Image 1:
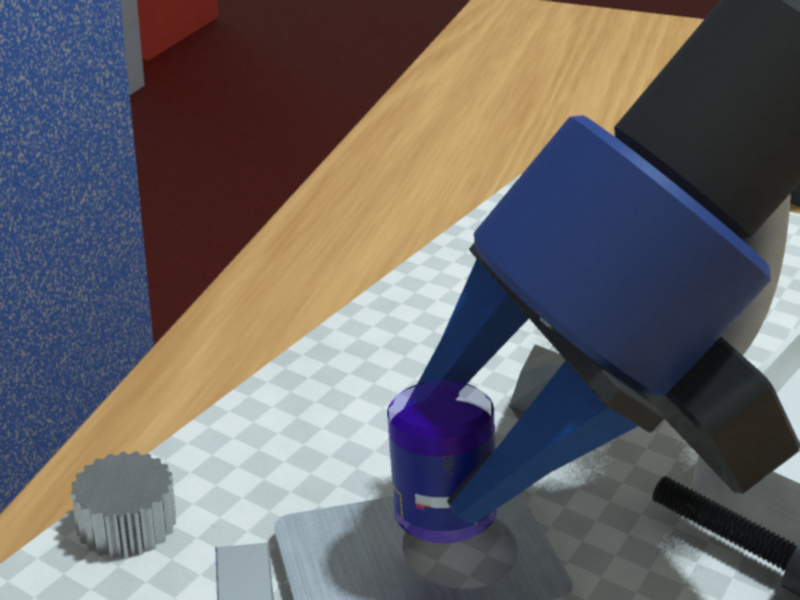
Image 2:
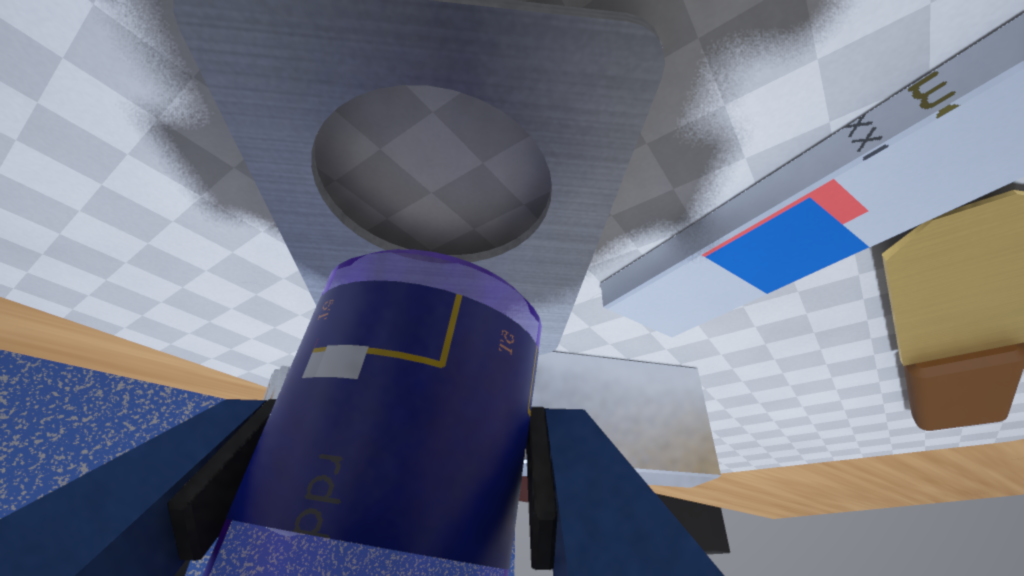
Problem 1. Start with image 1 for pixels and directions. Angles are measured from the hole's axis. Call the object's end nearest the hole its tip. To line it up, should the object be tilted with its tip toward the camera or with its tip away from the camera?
Tilt it 5° with its tip away from the camera.

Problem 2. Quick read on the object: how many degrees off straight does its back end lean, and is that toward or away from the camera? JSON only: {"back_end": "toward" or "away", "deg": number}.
{"back_end": "away", "deg": 5}

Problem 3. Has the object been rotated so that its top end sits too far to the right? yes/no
no

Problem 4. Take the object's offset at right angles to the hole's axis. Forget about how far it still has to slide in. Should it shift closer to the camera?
No

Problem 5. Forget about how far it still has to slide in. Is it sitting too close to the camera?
Yes

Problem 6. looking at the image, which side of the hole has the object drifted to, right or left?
left

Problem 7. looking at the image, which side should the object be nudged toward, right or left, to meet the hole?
right
